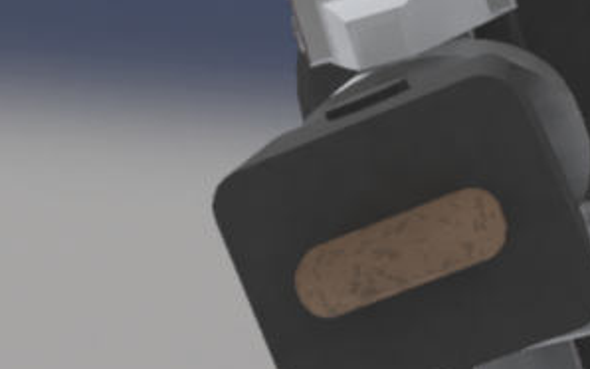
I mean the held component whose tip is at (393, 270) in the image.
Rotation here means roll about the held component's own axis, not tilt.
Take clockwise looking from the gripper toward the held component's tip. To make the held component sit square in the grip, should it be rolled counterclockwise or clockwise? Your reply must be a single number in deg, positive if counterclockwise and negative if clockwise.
+6

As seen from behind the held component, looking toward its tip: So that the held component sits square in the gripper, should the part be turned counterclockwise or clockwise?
Counterclockwise

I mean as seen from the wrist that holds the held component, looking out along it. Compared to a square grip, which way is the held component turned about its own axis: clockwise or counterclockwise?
Clockwise
